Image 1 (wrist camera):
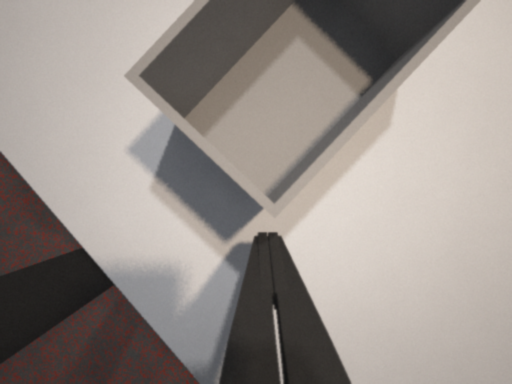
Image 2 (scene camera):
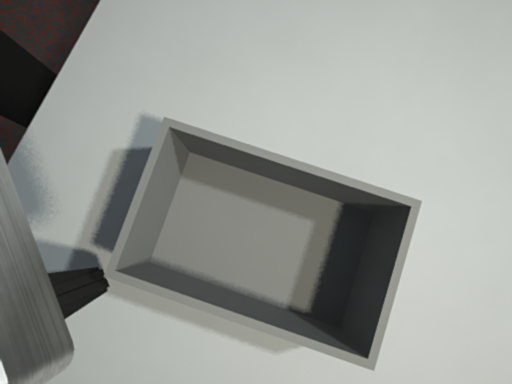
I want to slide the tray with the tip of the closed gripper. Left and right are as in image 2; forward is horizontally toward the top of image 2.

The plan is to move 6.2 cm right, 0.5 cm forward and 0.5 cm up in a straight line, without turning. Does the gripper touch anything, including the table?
Yes
